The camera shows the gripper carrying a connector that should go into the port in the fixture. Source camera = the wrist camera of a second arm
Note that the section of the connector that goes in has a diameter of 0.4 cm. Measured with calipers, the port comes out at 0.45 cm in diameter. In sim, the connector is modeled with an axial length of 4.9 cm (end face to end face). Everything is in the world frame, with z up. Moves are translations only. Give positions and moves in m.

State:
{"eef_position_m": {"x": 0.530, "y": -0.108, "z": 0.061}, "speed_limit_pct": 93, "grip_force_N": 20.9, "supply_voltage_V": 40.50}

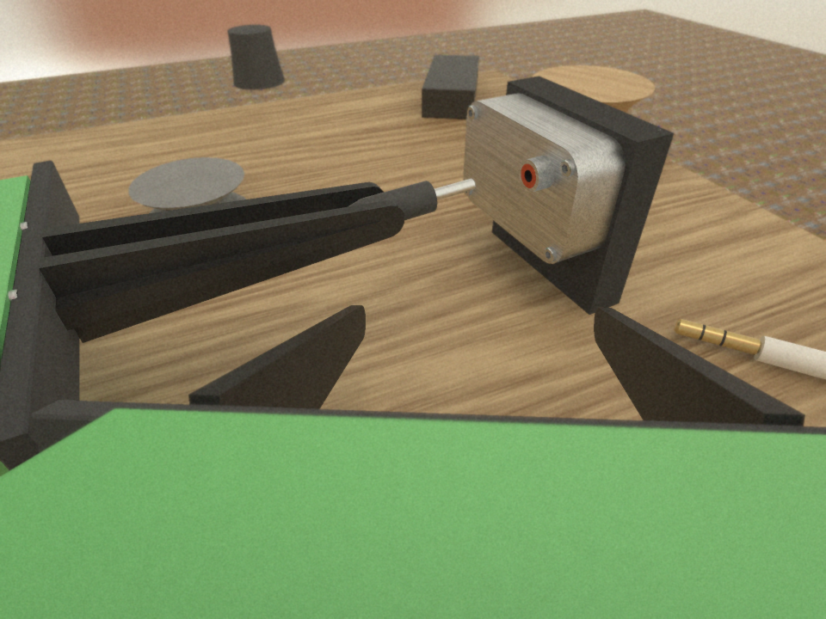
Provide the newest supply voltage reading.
40.50 V
